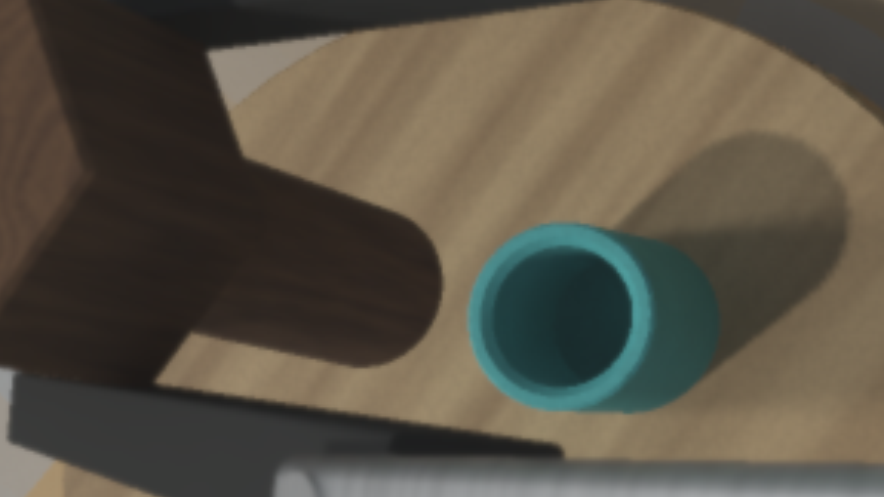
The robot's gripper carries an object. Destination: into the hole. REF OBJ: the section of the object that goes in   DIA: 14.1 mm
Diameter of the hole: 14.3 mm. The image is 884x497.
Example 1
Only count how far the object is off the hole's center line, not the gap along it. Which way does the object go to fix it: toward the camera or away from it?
Toward the camera, 3 mm.
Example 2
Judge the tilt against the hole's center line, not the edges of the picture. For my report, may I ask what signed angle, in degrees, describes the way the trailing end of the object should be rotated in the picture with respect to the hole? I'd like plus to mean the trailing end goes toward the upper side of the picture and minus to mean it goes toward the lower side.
-3°
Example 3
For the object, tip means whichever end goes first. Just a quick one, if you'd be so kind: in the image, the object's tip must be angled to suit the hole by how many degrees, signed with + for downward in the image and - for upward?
-3°
